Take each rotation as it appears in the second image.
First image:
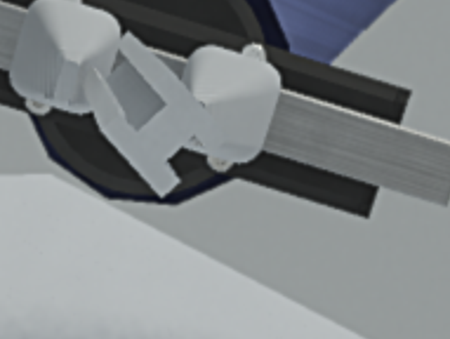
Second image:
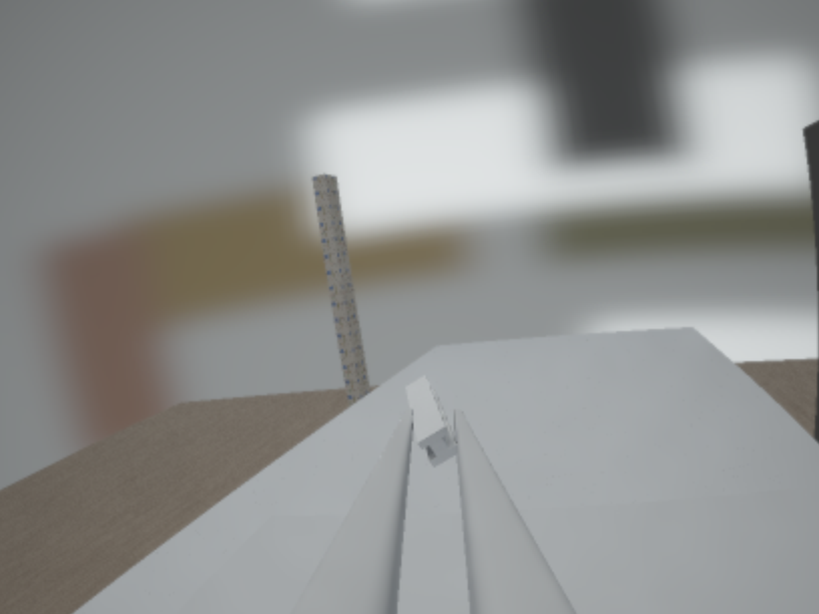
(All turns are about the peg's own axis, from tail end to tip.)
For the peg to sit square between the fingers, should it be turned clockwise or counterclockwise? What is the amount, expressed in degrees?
Clockwise, 30.9°
